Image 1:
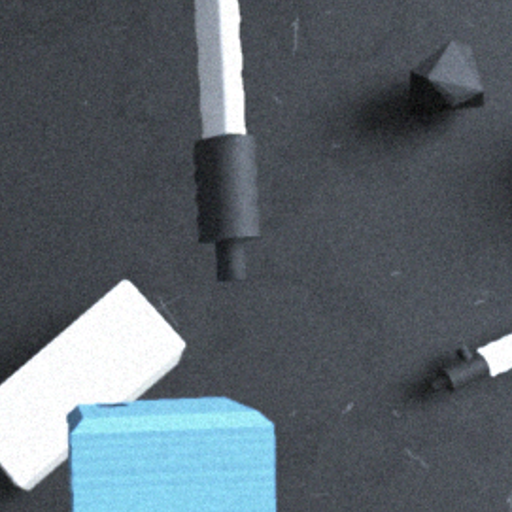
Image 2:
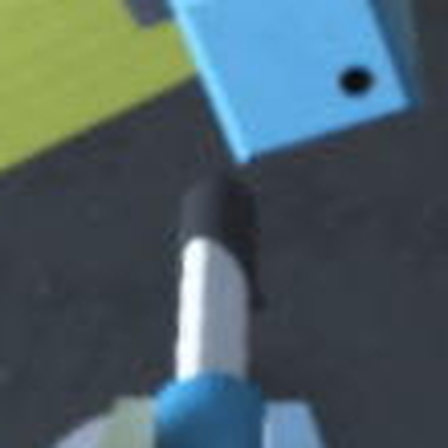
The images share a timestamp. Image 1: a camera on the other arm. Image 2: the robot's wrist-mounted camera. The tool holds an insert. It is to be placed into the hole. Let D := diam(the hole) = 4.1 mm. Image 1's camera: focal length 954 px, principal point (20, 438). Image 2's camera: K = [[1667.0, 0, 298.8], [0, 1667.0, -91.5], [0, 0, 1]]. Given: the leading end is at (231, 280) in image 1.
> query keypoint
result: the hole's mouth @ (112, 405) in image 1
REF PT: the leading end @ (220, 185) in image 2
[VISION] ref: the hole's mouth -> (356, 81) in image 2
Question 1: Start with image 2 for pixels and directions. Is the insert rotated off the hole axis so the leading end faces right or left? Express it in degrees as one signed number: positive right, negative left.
-2.1

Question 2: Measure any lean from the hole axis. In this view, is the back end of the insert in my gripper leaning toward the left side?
No

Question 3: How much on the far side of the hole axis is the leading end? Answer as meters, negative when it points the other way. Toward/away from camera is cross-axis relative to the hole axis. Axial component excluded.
0.005

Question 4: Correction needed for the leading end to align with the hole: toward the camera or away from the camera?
Toward

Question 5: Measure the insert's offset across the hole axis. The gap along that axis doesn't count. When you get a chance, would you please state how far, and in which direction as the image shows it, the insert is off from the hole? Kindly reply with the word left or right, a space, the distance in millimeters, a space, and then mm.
left 15 mm

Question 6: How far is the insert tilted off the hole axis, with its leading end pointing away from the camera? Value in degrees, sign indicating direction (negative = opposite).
0.4
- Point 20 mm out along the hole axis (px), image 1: (107, 250)
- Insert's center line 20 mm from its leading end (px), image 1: (222, 120)
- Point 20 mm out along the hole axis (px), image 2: (360, 172)
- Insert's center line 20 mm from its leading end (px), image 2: (216, 293)
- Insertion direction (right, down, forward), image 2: [0.01, -0.38, 0.93]
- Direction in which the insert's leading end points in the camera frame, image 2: [-0.02, -0.37, 0.93]
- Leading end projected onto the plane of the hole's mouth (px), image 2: (227, 115)
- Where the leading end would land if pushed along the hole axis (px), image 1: (233, 400)
